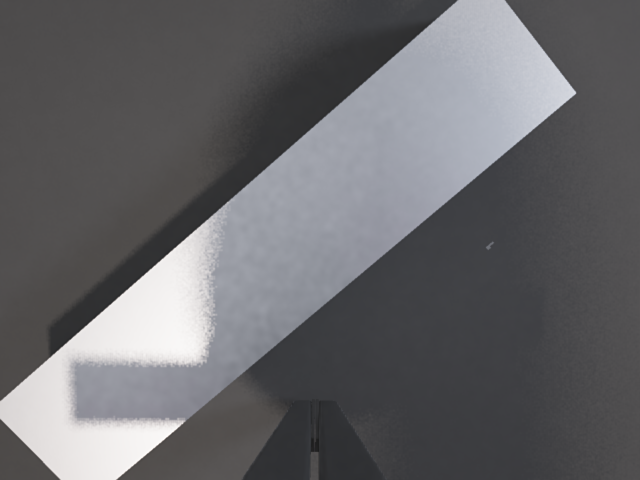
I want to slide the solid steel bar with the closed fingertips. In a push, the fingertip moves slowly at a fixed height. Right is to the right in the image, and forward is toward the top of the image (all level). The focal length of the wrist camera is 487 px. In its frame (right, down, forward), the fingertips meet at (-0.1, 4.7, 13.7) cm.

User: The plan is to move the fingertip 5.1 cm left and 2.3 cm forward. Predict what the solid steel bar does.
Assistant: It slides, and turns clockwise by about 20° (seen from above).
